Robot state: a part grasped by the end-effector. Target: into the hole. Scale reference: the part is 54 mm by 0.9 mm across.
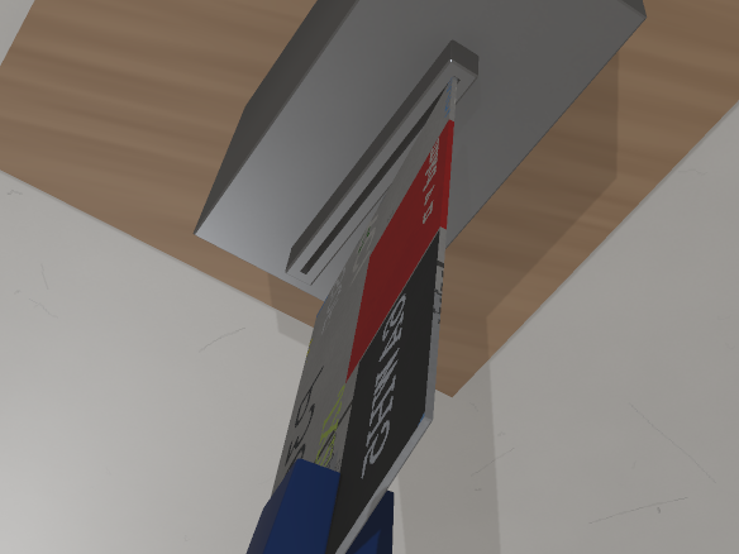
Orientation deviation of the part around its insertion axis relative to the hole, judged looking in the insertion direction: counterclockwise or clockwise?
counterclockwise
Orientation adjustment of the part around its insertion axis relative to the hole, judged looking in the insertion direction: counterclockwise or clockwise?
clockwise
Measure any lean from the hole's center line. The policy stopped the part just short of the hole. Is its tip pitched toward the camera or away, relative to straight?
Its tip is pitched away from the camera.
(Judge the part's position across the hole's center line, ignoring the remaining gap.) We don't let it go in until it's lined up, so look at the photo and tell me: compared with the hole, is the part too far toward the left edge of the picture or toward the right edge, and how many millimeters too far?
Toward the right edge, 2 mm
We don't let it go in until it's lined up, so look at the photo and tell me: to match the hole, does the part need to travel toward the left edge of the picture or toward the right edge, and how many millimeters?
Toward the left edge, 2 mm
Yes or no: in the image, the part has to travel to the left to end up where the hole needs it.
Yes
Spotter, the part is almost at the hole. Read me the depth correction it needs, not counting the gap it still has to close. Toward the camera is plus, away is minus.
-5 mm
